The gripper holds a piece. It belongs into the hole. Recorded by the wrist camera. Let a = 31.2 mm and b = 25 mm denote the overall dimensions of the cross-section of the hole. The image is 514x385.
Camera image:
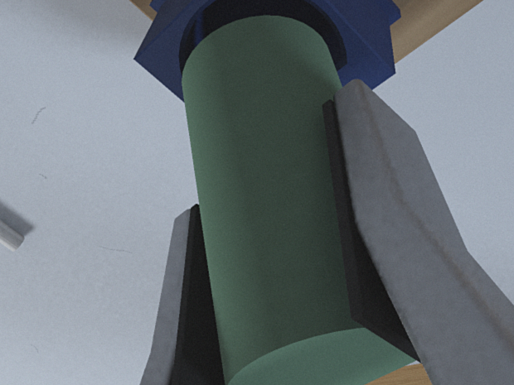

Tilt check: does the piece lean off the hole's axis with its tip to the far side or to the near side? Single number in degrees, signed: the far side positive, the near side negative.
-10
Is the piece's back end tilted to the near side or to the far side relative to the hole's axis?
far side
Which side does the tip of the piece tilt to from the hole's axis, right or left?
left
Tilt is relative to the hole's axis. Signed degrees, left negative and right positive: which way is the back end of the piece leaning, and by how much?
+18°
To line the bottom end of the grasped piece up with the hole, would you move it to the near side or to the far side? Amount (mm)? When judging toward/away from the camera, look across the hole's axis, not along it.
far side, 0.2 mm
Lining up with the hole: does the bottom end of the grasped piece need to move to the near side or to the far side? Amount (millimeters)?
far side, 0.2 mm
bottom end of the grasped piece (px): (257, 78)
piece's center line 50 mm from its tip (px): (317, 316)
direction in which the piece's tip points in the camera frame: [-0.17, -0.79, 0.59]
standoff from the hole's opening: 4.9 mm
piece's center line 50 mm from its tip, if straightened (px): (217, 276)
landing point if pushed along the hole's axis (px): (260, 65)
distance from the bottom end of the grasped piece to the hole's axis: 0.5 mm
